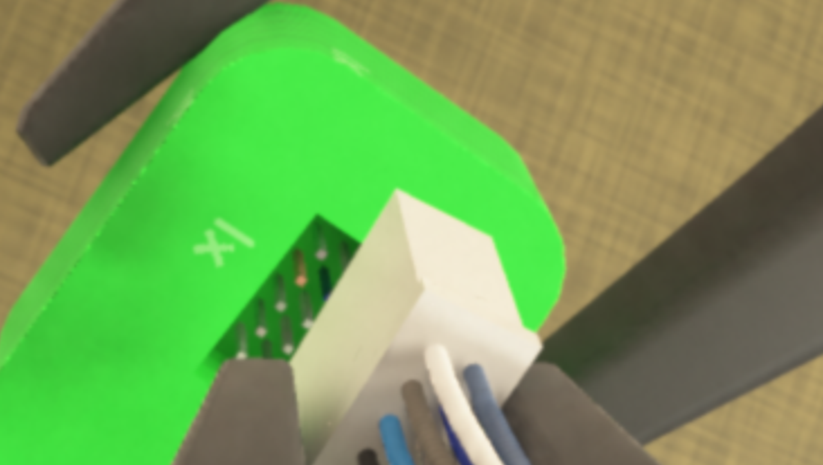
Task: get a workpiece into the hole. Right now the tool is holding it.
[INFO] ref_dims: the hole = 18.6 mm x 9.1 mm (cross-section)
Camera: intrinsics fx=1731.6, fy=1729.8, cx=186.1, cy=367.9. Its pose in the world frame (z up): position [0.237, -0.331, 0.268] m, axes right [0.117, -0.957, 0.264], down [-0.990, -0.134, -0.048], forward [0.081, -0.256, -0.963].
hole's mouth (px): [295, 322]
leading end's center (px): [384, 305]
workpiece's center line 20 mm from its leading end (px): [406, 425]
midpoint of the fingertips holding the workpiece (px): [384, 411]
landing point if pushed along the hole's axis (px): [370, 245]
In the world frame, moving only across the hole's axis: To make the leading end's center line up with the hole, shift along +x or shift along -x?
-x
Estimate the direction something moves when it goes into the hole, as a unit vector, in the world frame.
[0.50, -0.18, -0.85]
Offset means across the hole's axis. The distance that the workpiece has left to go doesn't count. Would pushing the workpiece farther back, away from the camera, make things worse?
No
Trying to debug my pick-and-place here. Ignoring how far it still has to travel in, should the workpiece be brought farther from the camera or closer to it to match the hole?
Farther
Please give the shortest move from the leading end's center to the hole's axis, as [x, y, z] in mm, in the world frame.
[-7.0, 4.3, -5.0]
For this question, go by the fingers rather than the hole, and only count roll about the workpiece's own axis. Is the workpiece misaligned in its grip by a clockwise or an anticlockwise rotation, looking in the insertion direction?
Clockwise
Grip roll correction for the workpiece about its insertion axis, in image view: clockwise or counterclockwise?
counterclockwise
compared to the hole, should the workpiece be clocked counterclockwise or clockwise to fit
clockwise
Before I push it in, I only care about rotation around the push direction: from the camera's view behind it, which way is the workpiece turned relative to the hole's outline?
Counterclockwise
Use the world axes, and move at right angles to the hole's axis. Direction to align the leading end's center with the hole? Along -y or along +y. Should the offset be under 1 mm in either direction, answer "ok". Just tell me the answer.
+y
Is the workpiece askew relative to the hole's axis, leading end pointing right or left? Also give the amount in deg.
right, 1°
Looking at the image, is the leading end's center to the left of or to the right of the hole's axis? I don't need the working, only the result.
right
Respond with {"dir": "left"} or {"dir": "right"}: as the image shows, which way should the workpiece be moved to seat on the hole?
{"dir": "left"}
